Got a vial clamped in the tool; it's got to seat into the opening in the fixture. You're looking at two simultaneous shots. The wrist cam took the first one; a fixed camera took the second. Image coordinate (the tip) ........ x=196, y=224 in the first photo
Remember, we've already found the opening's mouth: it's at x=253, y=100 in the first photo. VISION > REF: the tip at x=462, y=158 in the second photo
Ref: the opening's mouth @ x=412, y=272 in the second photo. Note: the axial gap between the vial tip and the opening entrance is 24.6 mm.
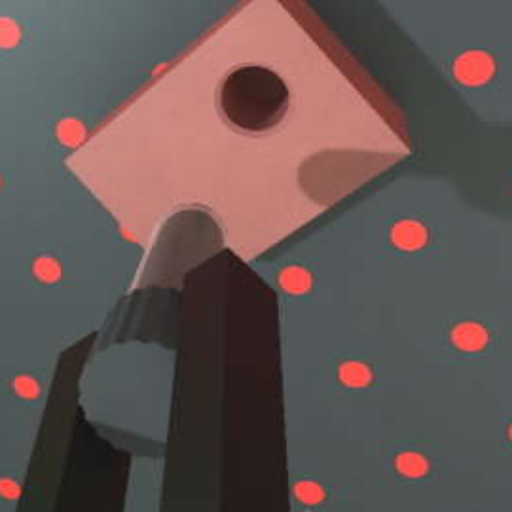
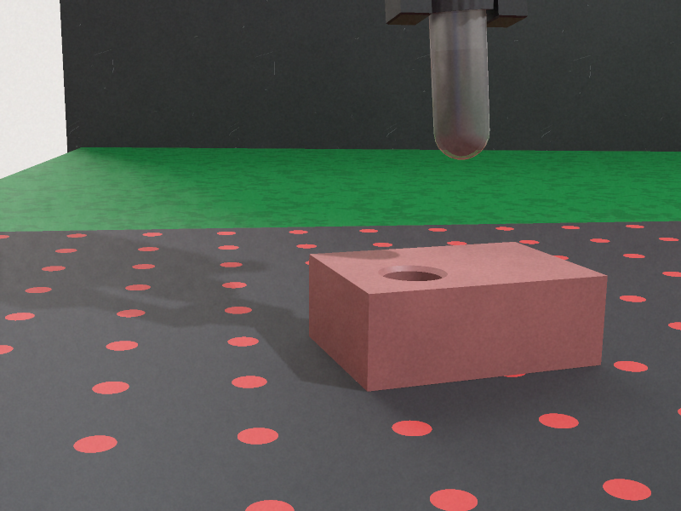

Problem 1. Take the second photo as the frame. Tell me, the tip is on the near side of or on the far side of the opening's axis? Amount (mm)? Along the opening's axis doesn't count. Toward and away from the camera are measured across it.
11.7 mm to the far side
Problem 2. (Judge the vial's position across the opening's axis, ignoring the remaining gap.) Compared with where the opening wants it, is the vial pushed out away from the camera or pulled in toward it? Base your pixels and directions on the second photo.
Pushed out
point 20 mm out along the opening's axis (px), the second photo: x=415, y=184
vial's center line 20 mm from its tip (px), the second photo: x=459, y=70
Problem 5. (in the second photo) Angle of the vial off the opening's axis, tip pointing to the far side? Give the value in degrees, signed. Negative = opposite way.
+1
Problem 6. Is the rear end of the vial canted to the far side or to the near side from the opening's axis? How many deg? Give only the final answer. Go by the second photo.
1 degree to the near side
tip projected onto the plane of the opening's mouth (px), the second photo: x=458, y=263
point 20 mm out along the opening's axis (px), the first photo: x=239, y=140
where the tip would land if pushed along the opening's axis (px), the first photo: x=219, y=165
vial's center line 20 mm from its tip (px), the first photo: x=178, y=287
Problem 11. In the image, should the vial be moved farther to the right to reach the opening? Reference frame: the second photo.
No
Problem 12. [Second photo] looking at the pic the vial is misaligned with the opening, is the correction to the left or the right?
to the left
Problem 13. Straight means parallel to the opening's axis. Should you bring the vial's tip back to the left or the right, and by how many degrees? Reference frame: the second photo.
The left, 4°
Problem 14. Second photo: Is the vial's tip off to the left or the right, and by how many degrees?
The right, 4°
